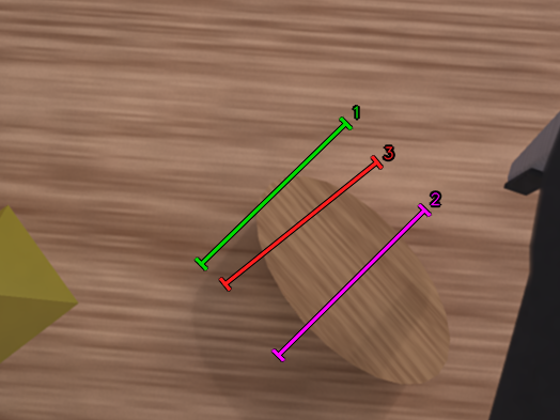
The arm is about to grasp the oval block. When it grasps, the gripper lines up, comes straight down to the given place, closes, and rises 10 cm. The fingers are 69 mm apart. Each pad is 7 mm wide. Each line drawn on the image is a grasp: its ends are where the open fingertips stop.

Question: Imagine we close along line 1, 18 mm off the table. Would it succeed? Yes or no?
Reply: No
